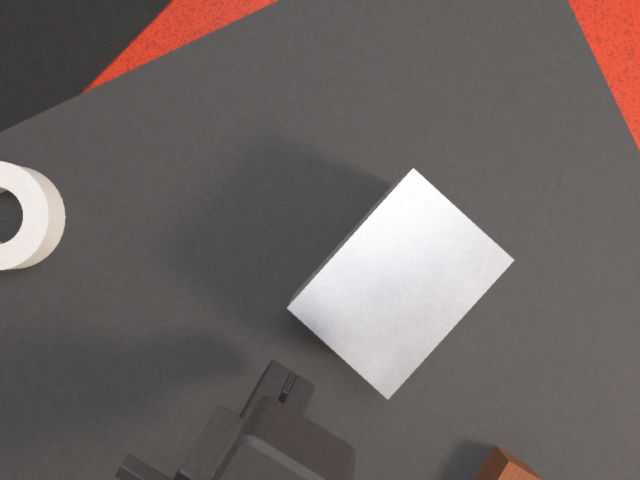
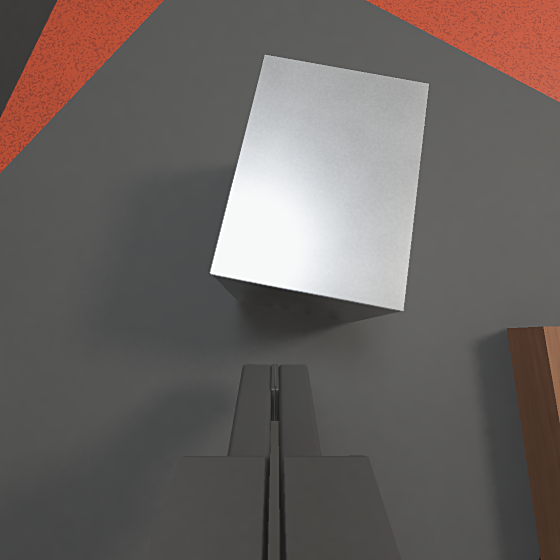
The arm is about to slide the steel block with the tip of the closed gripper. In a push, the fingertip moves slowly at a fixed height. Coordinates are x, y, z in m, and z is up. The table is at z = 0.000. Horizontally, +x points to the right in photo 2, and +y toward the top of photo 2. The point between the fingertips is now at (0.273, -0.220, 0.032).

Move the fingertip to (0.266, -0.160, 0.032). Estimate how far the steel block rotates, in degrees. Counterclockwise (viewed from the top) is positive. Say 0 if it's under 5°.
-16

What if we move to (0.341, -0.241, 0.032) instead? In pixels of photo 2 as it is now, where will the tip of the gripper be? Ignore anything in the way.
(444, 430)

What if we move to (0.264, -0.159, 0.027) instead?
(256, 239)

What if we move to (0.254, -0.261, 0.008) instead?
(232, 463)

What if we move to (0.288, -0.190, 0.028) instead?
(308, 305)

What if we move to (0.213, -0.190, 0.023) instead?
(142, 305)
